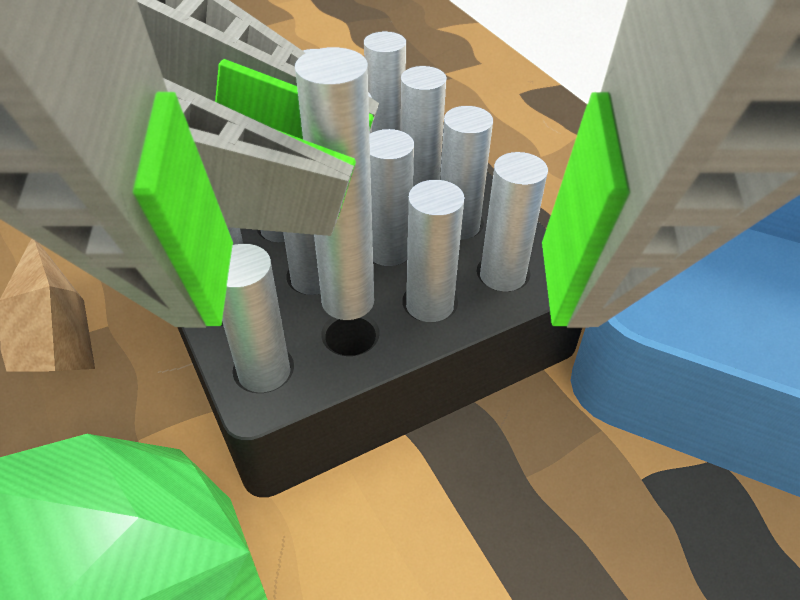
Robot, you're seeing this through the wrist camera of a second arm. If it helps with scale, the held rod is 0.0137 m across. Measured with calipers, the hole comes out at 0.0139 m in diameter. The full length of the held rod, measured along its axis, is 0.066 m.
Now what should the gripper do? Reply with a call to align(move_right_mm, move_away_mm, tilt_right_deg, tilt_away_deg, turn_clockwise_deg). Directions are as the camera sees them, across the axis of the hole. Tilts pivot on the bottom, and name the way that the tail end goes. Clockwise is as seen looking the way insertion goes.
align(0.0, 0.0, 0, 0, 0)

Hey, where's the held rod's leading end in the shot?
(348, 300)

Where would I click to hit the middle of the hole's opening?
(350, 333)

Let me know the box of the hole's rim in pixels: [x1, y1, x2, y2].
[325, 314, 375, 353]

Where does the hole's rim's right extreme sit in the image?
(375, 331)

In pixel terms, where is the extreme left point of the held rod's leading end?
(321, 301)

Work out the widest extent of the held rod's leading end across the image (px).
53 px

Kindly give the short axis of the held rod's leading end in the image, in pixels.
38 px

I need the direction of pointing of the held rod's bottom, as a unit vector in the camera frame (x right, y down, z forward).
[-0.01, 0.67, 0.74]

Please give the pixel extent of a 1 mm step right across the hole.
3.7

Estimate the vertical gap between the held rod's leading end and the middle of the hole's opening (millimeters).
13.5 mm

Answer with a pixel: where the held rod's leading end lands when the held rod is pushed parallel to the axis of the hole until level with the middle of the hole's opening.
(350, 333)

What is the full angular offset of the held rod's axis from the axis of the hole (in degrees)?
0°
